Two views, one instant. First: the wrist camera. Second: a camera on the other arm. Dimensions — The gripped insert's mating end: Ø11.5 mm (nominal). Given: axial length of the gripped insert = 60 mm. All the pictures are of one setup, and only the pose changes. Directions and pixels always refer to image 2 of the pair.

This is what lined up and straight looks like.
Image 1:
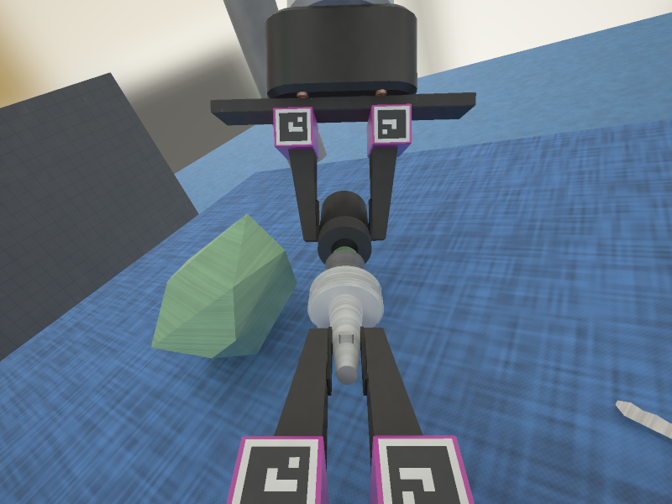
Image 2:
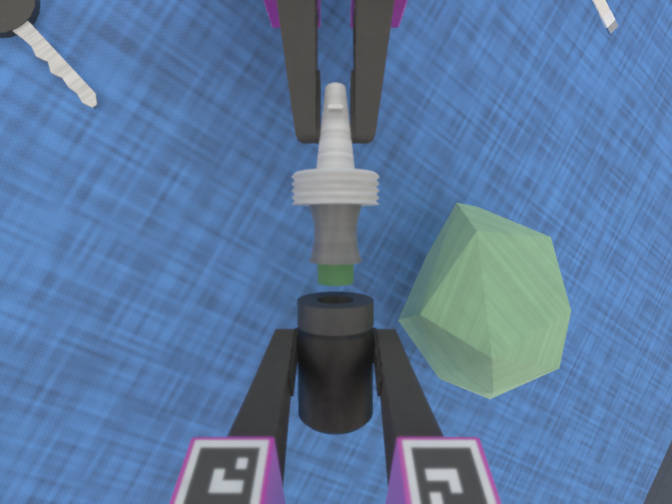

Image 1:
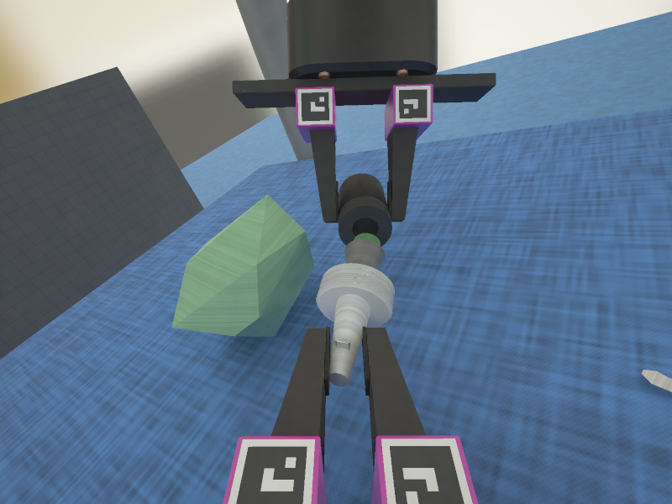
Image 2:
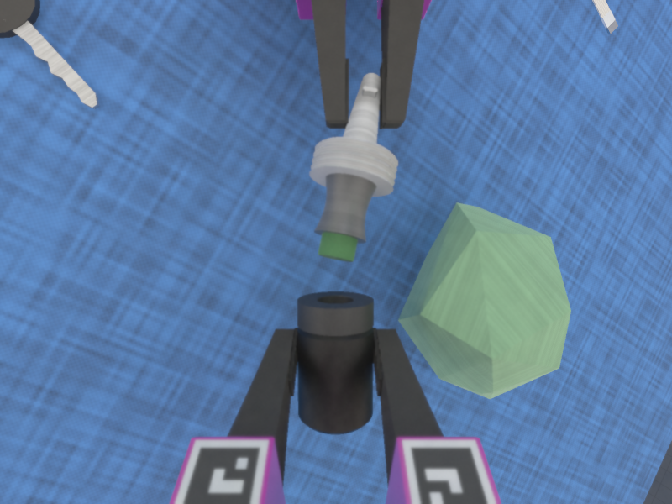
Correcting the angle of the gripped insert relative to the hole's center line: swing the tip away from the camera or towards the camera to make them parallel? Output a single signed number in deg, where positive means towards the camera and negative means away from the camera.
-11

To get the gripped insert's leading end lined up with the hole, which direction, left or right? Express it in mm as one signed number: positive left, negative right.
0

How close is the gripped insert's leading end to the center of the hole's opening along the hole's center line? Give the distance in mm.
13 mm

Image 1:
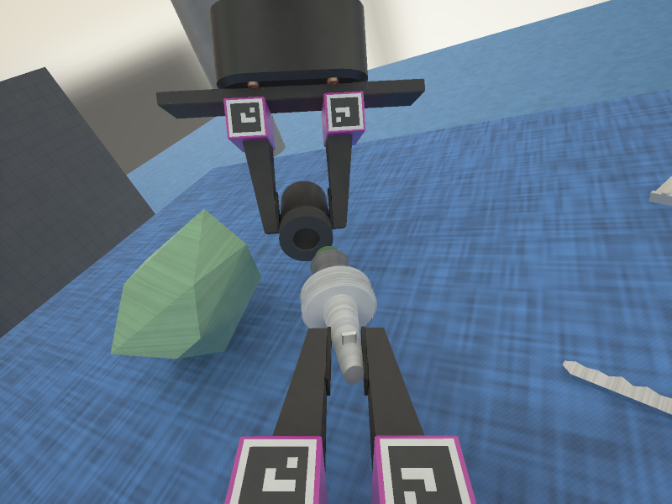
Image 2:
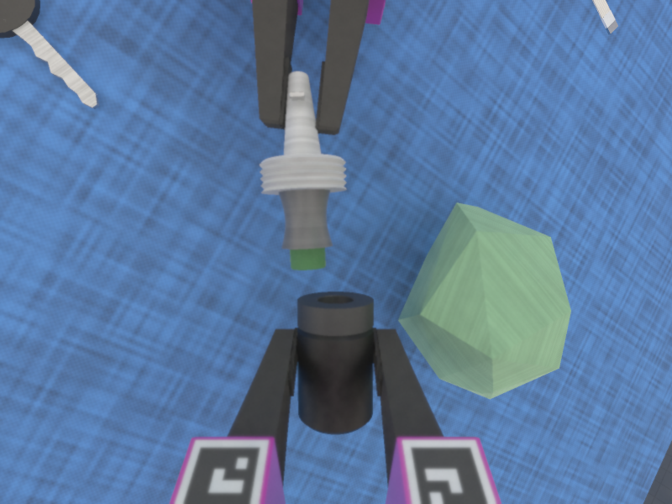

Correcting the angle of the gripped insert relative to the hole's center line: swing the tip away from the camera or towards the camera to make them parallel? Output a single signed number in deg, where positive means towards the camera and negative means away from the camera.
0

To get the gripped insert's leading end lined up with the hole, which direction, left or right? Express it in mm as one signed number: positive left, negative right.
-9

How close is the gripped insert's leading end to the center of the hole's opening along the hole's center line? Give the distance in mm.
10 mm
